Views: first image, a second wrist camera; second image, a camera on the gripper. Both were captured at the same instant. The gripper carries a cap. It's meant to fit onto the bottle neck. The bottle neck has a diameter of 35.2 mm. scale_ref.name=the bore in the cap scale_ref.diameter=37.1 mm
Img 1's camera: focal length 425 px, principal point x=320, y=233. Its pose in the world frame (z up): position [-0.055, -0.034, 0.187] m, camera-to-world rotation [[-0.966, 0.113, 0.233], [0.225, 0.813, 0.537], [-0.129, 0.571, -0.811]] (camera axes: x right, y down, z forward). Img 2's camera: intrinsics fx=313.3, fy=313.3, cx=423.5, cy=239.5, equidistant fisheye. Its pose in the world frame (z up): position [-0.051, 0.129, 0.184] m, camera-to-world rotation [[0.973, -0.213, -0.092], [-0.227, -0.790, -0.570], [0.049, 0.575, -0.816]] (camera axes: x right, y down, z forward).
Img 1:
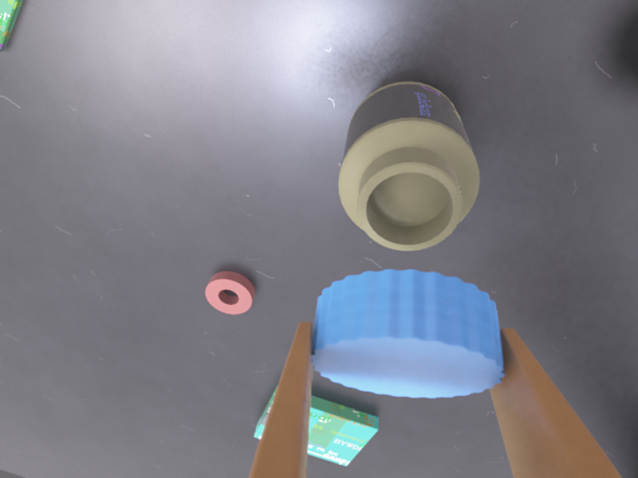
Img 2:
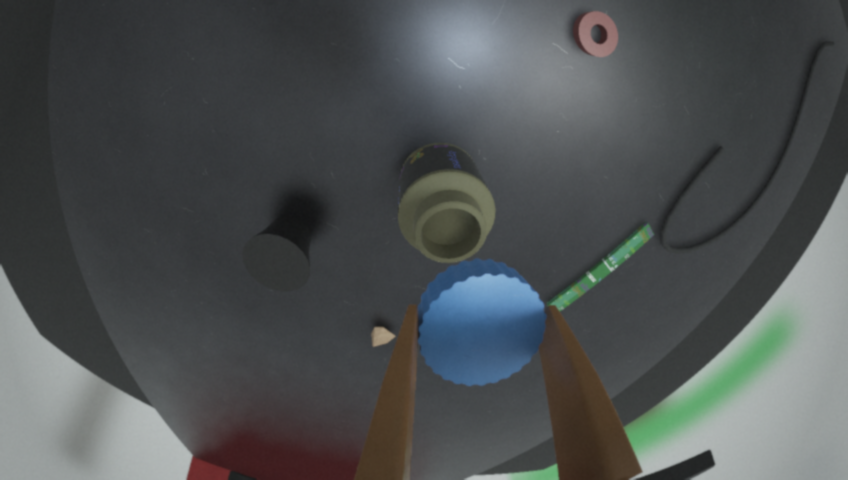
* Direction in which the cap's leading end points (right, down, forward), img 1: [0.12, -0.82, 0.56]
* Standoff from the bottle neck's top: 49 mm
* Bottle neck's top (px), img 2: x=451, y=234
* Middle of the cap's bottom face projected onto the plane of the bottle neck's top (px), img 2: x=458, y=236
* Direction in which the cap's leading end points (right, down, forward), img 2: [-0.05, -0.25, 0.97]

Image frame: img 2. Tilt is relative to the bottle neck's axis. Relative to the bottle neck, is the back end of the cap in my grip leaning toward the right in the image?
Yes

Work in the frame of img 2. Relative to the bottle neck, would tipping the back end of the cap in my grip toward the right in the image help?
No

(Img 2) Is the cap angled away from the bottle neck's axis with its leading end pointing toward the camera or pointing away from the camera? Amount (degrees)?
Away, 20°
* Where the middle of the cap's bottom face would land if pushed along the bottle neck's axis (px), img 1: x=399, y=207
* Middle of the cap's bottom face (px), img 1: x=403, y=312

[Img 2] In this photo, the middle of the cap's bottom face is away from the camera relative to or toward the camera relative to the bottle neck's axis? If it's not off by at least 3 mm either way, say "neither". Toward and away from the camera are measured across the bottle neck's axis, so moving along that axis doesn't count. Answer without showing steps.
neither

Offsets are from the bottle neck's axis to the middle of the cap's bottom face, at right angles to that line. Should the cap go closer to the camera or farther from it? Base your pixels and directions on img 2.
Closer
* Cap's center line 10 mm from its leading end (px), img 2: x=482, y=328

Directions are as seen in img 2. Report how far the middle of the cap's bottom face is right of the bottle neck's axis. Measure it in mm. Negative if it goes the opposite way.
3

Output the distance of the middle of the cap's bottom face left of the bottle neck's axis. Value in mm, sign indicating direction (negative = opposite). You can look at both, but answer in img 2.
-3
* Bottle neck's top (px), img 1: x=408, y=210
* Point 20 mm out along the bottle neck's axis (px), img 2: x=456, y=261
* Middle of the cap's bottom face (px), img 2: x=476, y=314
